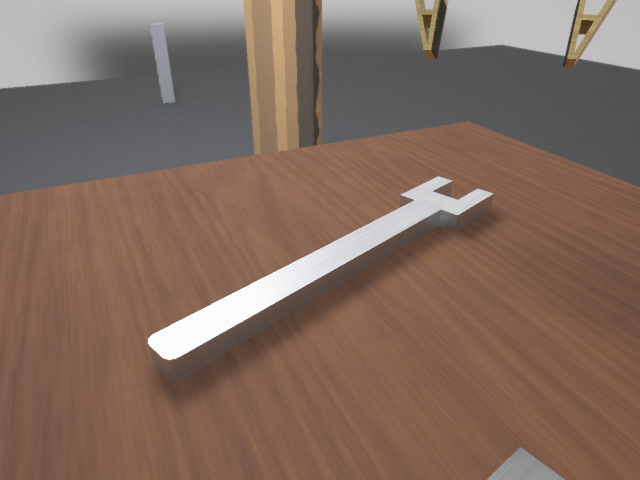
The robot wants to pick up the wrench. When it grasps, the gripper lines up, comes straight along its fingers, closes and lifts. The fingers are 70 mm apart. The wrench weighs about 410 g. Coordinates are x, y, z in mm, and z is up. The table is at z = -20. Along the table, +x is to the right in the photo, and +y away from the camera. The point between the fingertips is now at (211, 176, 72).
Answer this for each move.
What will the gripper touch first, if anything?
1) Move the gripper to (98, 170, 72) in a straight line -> Nothing
